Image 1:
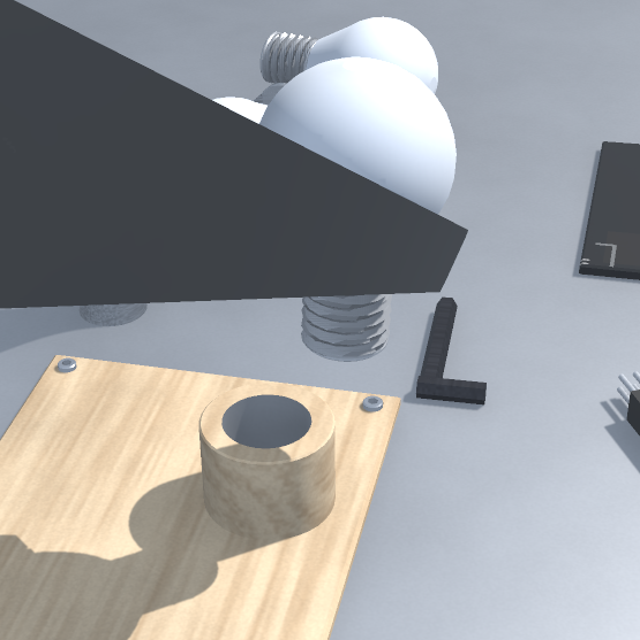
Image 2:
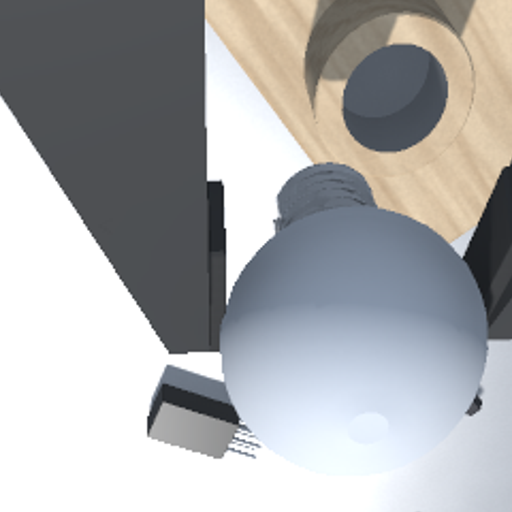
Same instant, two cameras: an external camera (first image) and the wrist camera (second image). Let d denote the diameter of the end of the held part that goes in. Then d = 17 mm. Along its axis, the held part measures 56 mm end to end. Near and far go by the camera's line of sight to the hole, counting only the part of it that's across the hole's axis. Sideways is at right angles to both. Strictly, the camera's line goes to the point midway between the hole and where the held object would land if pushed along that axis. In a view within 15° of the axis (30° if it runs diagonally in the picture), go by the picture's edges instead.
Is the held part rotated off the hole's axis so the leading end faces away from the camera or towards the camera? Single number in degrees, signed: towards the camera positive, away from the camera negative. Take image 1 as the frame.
1
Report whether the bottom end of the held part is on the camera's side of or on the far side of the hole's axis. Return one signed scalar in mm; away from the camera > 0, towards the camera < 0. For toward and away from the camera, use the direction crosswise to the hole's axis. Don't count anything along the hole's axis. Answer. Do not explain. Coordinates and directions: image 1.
-6.2
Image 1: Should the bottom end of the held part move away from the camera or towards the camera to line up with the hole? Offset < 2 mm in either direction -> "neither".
Away
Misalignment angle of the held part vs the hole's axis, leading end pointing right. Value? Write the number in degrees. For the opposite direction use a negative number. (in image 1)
-2
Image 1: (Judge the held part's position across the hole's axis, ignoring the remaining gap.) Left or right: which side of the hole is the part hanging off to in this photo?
right
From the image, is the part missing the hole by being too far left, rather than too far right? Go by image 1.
No
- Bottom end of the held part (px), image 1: [344, 339]
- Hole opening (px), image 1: [266, 420]
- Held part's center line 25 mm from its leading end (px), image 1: [350, 224]
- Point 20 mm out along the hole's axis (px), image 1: [263, 340]
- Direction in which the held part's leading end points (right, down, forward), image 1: [0.03, 0.84, 0.54]
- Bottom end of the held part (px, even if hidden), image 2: [323, 209]
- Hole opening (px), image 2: [394, 100]
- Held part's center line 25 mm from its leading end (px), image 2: [340, 292]
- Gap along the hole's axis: 23.9 mm
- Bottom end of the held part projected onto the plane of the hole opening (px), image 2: [308, 151]
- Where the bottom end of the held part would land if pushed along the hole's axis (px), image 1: [345, 438]
